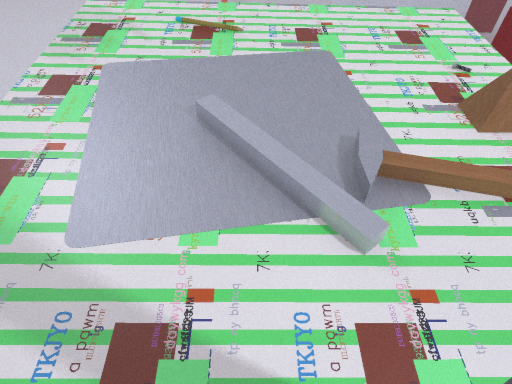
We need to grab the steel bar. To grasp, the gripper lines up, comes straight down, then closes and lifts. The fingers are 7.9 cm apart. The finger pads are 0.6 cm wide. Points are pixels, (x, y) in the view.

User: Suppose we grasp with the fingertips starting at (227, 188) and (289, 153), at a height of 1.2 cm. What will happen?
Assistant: It's held firmly, and lifts cleanly.
